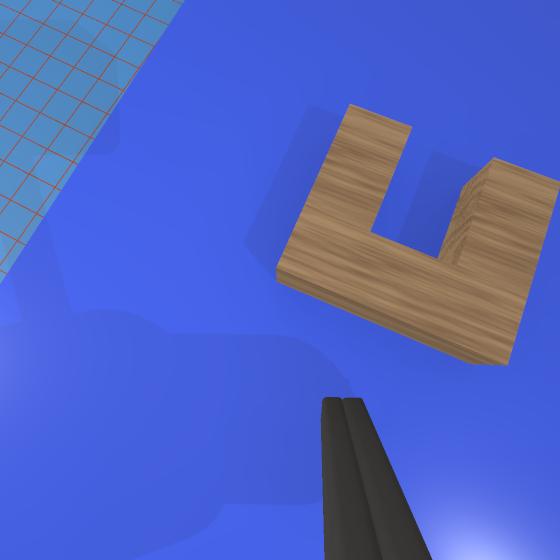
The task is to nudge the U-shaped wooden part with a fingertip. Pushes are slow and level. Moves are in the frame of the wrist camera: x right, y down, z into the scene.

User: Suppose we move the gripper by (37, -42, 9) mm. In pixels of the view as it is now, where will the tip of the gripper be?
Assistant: (443, 277)

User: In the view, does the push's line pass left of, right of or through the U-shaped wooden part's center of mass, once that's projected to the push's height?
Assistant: Right of it

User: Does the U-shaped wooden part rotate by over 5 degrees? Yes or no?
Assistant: Yes

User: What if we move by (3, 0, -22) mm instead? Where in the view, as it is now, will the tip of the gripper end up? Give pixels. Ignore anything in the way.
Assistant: (366, 437)

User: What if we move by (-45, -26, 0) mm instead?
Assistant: (202, 325)

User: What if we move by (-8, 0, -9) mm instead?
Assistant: (320, 418)
